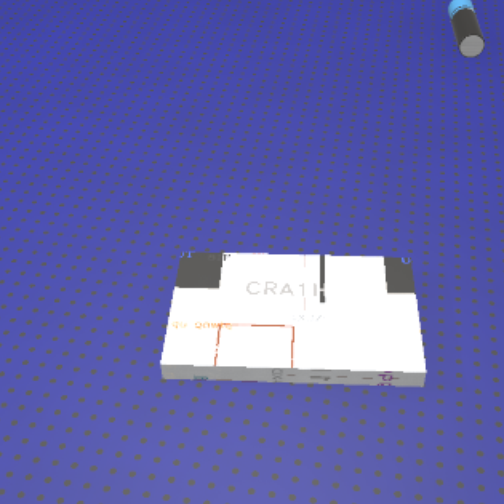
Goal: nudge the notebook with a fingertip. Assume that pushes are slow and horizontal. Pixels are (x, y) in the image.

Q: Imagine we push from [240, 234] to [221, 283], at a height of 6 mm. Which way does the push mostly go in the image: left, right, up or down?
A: down

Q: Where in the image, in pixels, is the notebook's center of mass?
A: [293, 314]

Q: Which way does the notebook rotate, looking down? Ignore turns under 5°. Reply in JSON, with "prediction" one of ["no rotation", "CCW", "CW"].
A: {"prediction": "CCW"}
